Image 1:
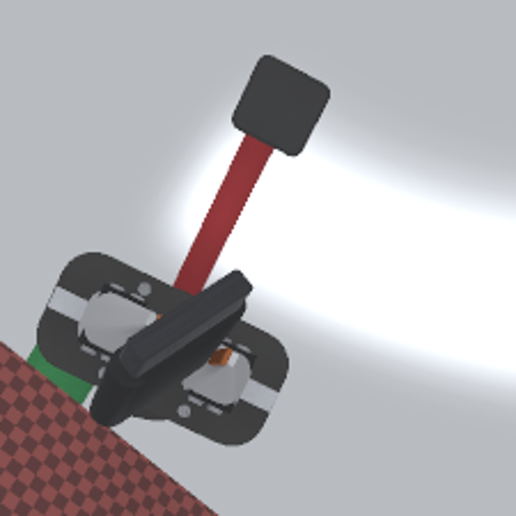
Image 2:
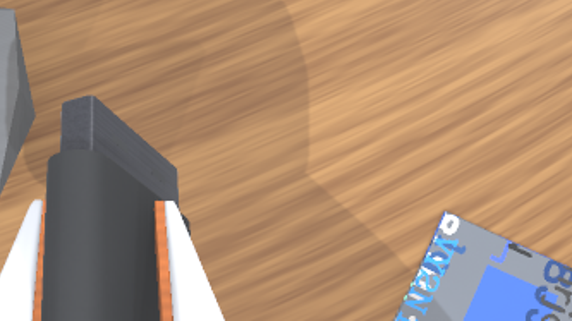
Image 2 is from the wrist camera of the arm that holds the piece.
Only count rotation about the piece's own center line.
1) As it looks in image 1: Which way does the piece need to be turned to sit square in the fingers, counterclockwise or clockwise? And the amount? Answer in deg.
29 degrees counterclockwise
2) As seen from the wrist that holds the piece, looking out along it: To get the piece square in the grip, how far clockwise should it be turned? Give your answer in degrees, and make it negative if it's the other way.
+29
